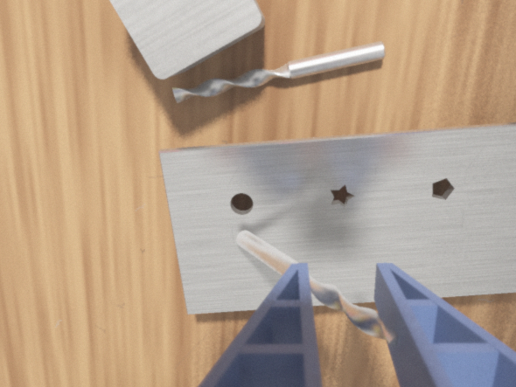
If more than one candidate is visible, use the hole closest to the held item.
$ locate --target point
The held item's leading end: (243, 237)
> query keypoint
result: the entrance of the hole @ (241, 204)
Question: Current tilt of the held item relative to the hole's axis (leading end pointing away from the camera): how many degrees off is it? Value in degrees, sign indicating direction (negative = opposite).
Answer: 10
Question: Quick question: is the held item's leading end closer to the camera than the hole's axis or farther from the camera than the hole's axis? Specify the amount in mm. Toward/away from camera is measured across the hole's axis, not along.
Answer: 8.5 mm farther
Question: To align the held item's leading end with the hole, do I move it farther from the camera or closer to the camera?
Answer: Closer
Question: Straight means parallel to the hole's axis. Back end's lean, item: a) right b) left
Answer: a
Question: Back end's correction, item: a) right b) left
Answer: b
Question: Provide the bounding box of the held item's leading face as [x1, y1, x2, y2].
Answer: [237, 231, 249, 244]
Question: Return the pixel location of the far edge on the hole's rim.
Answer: (239, 214)
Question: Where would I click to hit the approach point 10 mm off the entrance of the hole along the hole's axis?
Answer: (238, 217)
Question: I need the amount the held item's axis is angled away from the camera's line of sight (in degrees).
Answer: 35
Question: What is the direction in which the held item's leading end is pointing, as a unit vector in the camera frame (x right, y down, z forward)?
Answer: [-0.55, -0.28, 0.78]
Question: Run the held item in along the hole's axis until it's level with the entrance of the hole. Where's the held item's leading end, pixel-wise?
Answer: (243, 234)
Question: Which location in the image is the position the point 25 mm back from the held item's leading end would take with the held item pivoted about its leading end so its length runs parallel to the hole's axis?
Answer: (233, 284)
